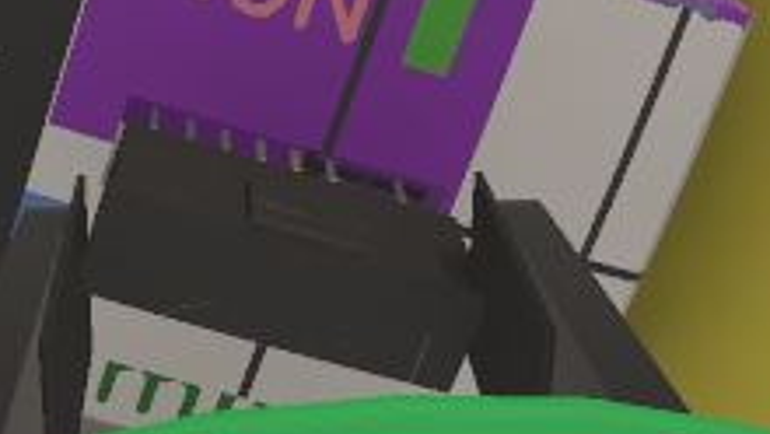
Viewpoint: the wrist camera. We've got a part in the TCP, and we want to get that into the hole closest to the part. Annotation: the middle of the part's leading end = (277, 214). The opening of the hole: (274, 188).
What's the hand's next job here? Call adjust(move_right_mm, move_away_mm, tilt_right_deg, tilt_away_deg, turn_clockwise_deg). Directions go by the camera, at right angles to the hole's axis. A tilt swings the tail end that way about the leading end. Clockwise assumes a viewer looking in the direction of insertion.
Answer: adjust(0.0, 0.0, 0, 0, 0)

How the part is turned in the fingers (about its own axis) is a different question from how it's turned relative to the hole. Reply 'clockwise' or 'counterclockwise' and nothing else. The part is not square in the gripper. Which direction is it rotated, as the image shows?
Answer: clockwise

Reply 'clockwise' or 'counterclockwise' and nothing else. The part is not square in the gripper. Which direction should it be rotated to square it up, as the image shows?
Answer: counterclockwise

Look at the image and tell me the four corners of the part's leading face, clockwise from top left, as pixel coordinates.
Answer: (126, 118), (455, 216), (419, 302), (97, 209)

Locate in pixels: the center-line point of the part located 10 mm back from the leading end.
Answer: (280, 255)

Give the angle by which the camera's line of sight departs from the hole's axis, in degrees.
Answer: 23°

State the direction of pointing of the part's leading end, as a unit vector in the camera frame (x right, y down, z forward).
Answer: [0.01, -0.22, 0.98]

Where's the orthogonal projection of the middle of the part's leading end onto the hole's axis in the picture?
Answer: (277, 214)

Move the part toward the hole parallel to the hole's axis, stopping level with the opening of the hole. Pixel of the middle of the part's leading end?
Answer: (274, 188)

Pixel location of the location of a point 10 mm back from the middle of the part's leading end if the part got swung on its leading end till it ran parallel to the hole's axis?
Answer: (281, 255)

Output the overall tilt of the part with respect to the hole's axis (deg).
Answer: 0°
